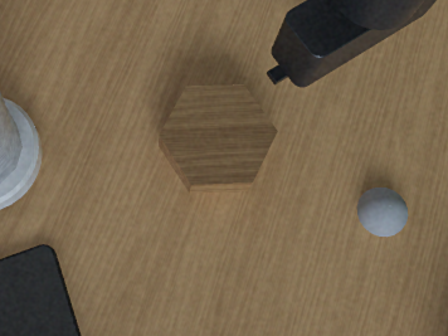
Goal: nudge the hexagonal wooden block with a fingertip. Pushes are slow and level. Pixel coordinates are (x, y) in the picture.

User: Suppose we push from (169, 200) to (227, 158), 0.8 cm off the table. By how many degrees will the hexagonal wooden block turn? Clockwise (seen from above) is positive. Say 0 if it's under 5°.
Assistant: -20

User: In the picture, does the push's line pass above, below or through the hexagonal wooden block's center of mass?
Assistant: Below it

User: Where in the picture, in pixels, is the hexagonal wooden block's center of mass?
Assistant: (216, 138)
